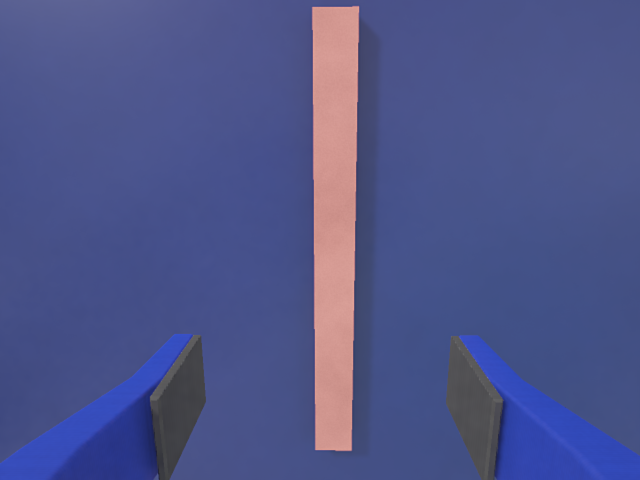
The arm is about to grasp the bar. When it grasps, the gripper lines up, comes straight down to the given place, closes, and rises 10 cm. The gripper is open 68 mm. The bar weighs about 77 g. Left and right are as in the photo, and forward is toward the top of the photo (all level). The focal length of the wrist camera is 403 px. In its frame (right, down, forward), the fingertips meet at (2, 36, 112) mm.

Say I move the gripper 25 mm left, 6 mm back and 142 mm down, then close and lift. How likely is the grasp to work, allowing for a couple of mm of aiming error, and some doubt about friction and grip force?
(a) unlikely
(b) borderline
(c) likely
a

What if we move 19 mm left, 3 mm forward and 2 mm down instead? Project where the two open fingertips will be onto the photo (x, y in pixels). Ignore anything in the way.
(141, 355) and (380, 356)
